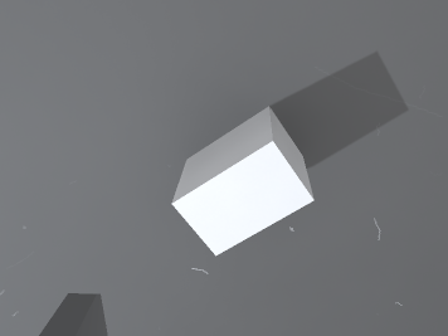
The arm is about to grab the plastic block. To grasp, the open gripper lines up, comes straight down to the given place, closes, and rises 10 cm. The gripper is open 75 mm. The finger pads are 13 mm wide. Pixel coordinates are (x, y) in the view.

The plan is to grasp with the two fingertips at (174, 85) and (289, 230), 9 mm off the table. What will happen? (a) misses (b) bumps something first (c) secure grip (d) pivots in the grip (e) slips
c
